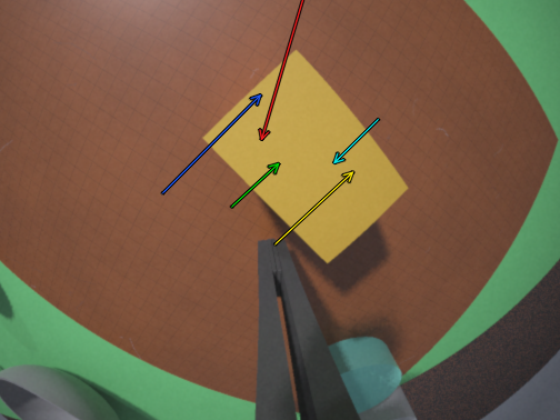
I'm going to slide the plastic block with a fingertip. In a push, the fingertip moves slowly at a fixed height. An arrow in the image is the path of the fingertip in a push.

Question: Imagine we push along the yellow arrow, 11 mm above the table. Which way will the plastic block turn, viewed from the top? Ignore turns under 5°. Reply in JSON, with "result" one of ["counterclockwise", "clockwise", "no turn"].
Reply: {"result": "counterclockwise"}
